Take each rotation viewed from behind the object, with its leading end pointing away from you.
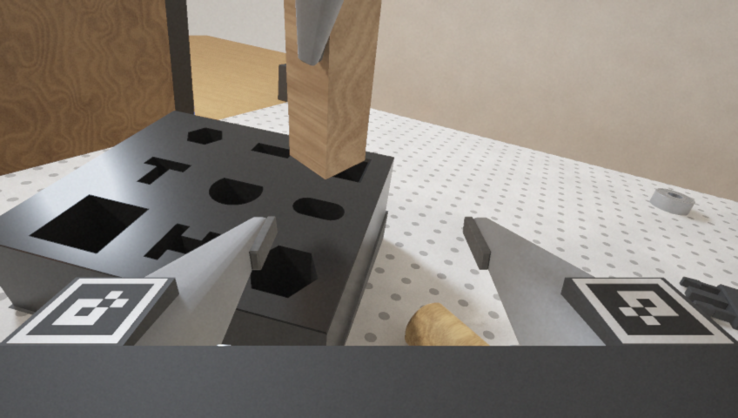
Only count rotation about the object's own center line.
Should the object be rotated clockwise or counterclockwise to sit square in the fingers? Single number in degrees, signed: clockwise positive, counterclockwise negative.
-30
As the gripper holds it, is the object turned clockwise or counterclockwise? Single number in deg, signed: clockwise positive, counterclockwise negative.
30
